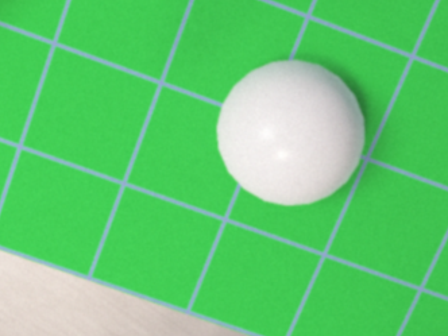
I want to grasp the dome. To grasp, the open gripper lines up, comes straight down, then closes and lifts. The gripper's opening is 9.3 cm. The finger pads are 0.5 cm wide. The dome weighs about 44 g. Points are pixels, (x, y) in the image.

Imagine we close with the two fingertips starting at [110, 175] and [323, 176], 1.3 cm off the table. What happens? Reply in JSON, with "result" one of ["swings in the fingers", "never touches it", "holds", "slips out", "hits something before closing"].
{"result": "hits something before closing"}
